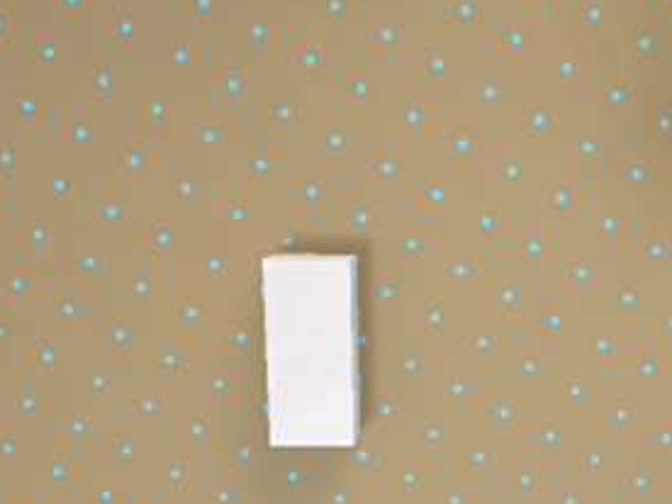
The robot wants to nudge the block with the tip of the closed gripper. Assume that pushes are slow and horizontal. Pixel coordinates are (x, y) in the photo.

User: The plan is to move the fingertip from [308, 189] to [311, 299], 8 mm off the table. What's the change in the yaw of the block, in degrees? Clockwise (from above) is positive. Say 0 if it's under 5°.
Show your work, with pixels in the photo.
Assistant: In the photo, it goes mostly down.
The center of mass is at [313, 349].
The push's line passes through the center of mass.
Pushing down, through the center of mass, slides it with almost no turn.
Answer: 0
